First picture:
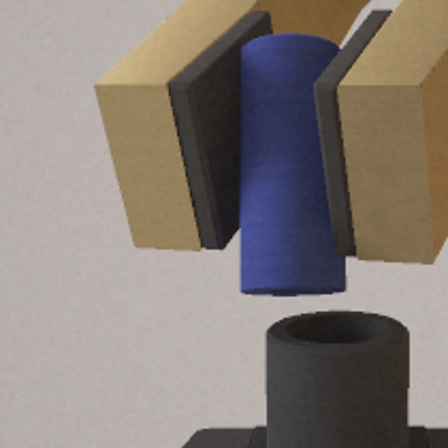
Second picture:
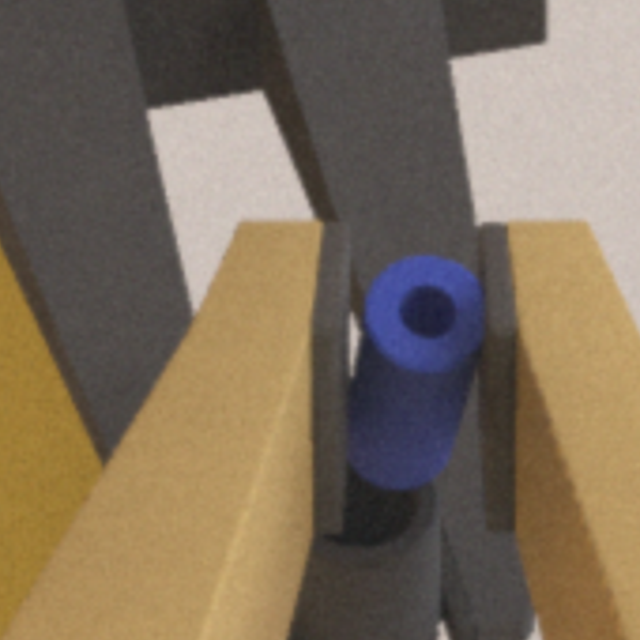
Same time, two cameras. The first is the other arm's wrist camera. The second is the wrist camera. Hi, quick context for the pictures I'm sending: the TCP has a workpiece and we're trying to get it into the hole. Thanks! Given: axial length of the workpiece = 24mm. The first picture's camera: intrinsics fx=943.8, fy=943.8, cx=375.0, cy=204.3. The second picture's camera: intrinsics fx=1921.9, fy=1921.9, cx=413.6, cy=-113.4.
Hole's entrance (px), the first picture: [337, 328]
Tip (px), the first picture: [293, 291]
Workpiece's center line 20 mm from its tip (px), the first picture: [291, 89]
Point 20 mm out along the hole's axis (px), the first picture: [336, 125]
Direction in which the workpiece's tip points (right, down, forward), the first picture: [0.02, 0.98, -0.18]
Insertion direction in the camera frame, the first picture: [0.00, 0.99, 0.15]
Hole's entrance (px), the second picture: [361, 499]
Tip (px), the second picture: [397, 433]
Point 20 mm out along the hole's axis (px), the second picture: [357, 340]
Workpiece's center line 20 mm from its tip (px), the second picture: [422, 334]
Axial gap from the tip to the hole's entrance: 4.4 mm
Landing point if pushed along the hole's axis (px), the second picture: [397, 467]
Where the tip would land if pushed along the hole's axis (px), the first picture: [293, 336]

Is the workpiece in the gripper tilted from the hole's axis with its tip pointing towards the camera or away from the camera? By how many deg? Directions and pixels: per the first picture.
Towards, 19°

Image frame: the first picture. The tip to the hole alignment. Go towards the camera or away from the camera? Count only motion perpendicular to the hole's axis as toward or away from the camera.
Away

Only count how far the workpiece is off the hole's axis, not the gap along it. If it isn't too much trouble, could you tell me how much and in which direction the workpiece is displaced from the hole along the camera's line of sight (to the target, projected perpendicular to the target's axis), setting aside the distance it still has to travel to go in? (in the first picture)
2.4 mm toward the camera

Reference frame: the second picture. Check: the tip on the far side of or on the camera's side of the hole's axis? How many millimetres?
Far side, 3.5 mm

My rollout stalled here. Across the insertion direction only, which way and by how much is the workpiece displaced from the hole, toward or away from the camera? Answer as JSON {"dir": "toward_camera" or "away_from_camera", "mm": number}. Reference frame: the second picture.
{"dir": "away_from_camera", "mm": 3.5}
